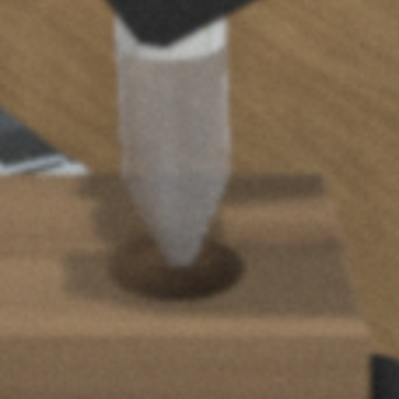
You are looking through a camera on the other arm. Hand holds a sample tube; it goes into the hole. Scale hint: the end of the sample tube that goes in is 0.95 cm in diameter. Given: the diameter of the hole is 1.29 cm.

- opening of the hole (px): (175, 265)
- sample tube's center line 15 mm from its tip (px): (173, 103)
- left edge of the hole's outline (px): (105, 264)
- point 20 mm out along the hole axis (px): (176, 62)
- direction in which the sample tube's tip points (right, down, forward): [0.04, 0.98, 0.19]
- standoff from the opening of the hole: 2.5 mm
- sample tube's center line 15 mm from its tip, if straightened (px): (180, 104)
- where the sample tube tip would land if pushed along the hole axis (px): (179, 285)
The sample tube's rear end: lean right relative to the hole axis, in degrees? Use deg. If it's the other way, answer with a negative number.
-2
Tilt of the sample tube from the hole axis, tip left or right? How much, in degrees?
right, 2°
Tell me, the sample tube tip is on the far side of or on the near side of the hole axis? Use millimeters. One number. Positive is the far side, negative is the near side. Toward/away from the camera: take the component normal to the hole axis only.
-3.7
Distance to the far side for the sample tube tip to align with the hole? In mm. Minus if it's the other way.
3.7
